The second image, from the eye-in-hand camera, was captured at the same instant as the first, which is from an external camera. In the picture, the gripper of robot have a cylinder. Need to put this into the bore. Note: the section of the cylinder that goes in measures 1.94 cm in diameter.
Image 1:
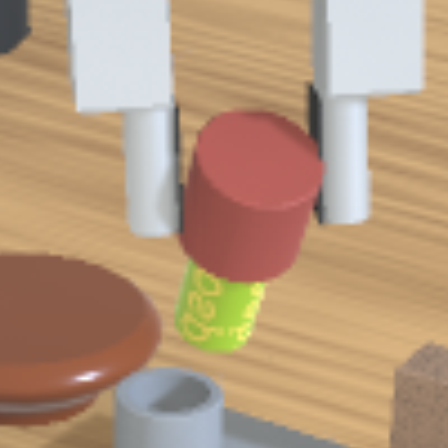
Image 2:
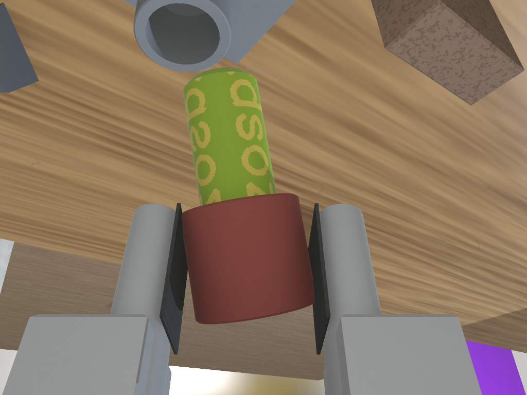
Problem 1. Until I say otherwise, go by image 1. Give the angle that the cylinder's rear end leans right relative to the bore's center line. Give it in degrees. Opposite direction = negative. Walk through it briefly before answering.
Tip at (211, 326)
50 mm back along its center line: (252, 185)
If it were straight, that would be at (215, 130)
The difference has a component of 36.6 px right
At about 4.33 px/mm, that's 36.6 / 4.33 = 8.5 mm
Its rear end leans asin(8.5 / 50) = 10° that way, so its tip points left
Answer: 10
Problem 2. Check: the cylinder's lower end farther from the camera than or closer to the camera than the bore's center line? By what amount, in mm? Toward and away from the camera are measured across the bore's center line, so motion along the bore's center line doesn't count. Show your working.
Image 1: tip at (211, 326), bore at (169, 392)
Image 2: tip at (219, 80), bore at (183, 36)
Let g be the gap along the axis, d the offset away from image 1's camera, and s the offset to the right in image 1
s ≈ 10.1 mm
In image 1 it looks 16.0 mm out along the axis: 0.89 g + 0.46 d = 16.0
In image 2 it looks 9.6 mm out along the axis: 0.62 g - 0.78 d - 0.07 s = 9.6
Solving: g = 17.6 mm, d = 0.8 mm
Answer: Farther, 0.8 mm
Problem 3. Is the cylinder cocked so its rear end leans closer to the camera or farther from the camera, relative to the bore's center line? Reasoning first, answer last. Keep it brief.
If it were straight, the cylinder would be seen about 64° from end-on
It's seen about 41° from end-on
Its rear end leans 64 - 41 = 23° closer to the camera, so its tip points farther from the camera
Answer: Closer
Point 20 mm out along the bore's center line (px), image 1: (170, 318)
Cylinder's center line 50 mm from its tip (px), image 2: (250, 272)
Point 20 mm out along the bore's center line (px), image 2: (179, 87)
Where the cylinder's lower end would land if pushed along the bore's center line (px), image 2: (219, 35)
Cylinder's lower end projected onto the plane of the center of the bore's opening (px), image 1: (209, 391)
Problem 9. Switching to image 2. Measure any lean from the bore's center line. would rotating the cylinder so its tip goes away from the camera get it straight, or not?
yes
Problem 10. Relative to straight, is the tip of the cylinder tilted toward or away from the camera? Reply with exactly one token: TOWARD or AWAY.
TOWARD
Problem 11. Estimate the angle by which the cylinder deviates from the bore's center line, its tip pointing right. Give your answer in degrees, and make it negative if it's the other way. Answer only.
-11
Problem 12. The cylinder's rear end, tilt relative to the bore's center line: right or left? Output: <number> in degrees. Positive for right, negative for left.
11
